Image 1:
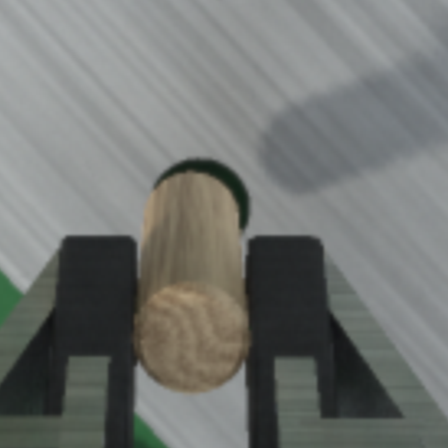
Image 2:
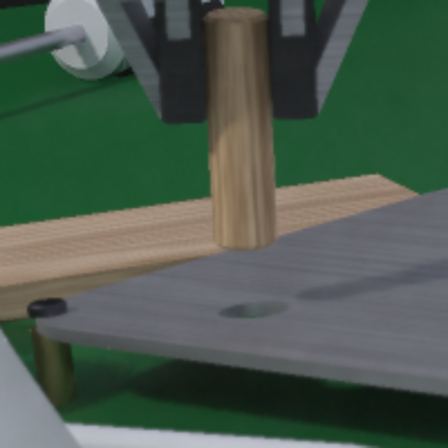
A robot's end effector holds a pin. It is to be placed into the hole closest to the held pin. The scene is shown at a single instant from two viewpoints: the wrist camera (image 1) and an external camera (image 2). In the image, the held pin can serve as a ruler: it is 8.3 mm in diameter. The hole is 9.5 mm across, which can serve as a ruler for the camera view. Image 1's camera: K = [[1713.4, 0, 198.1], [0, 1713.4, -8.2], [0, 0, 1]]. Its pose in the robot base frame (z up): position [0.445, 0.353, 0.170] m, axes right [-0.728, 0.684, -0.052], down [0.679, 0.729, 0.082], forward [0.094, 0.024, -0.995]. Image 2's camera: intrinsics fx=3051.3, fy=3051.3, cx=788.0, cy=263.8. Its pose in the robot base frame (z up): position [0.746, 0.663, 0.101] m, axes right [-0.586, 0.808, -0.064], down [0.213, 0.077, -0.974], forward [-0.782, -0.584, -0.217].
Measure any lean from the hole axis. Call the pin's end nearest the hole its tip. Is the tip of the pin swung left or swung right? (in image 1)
It's swung left.
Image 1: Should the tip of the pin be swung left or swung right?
It should be swung right.
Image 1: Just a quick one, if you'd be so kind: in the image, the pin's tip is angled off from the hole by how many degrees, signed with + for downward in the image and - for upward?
-4.3°
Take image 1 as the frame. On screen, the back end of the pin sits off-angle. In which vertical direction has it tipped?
Down
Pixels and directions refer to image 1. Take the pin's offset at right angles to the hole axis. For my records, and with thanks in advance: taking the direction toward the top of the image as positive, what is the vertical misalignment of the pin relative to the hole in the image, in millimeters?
+1.1 mm
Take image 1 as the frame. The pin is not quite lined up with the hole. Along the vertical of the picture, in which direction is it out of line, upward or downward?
Upward
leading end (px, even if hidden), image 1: (191, 216)
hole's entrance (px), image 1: (199, 207)
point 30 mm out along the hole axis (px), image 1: (179, 289)
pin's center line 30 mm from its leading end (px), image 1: (191, 337)
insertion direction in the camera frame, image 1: [0.05, -0.08, 1.00]
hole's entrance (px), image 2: (255, 309)
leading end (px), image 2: (245, 243)
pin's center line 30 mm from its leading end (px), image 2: (235, 19)
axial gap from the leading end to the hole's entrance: 8.8 mm
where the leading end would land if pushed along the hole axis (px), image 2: (252, 308)
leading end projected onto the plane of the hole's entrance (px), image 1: (196, 196)
